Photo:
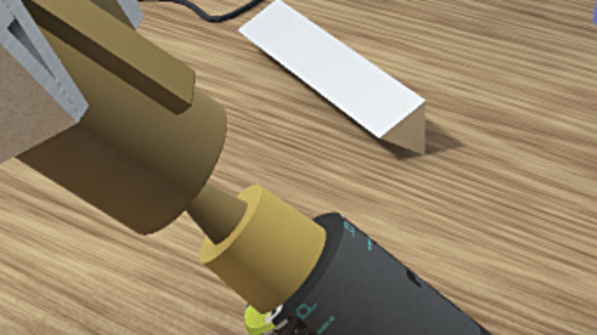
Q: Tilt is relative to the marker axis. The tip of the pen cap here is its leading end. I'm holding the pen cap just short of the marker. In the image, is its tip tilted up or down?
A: Up
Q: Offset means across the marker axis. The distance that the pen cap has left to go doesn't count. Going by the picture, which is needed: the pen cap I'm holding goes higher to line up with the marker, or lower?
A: lower
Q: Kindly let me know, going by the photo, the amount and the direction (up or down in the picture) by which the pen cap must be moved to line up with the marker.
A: Down, 1.4 mm
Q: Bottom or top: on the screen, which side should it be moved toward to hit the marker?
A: bottom
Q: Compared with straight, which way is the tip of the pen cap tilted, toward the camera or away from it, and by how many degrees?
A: Away from the camera, 9°
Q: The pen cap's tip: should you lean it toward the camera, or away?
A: toward
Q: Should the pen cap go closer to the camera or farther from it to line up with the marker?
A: Farther
